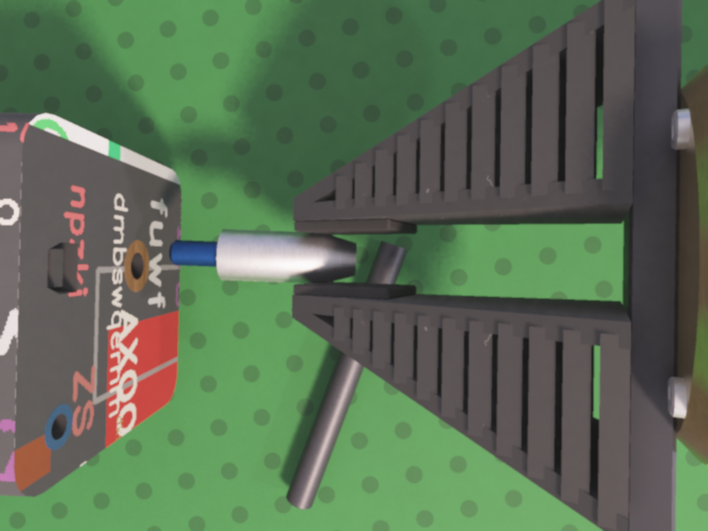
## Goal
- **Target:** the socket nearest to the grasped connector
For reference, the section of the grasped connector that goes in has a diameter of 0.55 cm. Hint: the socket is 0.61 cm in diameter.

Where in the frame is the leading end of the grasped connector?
(172, 252)
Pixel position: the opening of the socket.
(137, 266)
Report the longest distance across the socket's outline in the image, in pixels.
27 px
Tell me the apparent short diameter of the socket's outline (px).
13 px
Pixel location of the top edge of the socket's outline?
(137, 252)
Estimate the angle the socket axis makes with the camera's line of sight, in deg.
64 degrees
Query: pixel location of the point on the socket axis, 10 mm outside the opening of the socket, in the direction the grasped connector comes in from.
(181, 267)
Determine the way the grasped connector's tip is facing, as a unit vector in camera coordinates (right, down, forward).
[-1.00, -0.04, -0.02]
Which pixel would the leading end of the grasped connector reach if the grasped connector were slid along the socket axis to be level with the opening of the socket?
(128, 251)
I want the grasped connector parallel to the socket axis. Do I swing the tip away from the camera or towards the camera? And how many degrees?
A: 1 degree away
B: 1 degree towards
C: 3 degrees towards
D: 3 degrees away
D
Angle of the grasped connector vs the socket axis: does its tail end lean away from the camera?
yes
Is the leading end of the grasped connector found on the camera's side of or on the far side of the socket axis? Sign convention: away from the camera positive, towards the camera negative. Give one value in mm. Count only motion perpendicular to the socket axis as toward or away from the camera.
-4
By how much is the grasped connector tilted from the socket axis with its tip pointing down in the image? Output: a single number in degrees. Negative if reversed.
-1
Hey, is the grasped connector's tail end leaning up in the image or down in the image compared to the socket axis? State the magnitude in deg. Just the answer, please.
down, 1 degree
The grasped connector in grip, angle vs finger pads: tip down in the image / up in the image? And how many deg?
up, 1 degree
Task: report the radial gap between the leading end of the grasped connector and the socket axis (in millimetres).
5 mm
